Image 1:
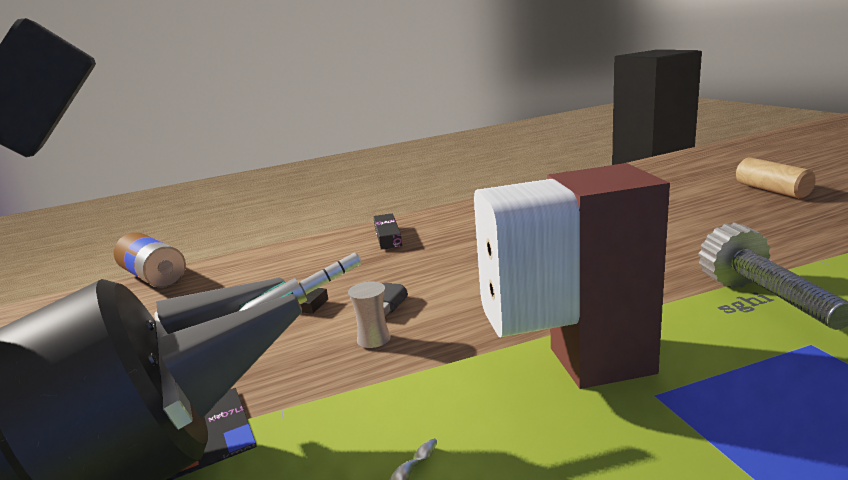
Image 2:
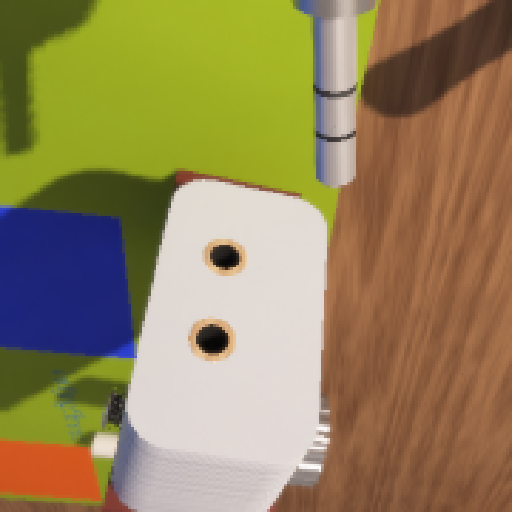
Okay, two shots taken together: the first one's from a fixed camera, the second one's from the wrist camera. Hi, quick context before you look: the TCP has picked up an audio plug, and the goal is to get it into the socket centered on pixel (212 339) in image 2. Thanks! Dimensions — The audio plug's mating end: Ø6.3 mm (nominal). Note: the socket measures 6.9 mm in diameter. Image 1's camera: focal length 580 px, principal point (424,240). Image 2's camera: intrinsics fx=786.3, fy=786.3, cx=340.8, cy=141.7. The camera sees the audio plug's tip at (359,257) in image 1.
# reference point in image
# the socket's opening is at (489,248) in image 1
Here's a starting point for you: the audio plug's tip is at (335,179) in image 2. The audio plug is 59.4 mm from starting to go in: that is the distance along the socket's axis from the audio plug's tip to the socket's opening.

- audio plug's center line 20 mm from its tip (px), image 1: (320,278)
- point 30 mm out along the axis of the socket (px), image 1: (425,259)
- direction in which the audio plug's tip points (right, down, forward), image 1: [0.84, -0.46, 0.29]
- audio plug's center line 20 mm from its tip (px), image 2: (334,66)
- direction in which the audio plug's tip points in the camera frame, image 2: [0.00, 0.84, 0.54]
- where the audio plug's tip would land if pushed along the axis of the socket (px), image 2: (257,354)
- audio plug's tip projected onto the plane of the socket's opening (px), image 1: (483,238)

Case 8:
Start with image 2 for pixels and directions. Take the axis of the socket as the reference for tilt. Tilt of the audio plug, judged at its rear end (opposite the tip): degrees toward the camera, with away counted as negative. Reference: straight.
-10°

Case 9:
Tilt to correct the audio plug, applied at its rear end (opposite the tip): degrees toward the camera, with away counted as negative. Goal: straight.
10°

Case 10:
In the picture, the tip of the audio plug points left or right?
right

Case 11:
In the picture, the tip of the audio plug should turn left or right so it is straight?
left
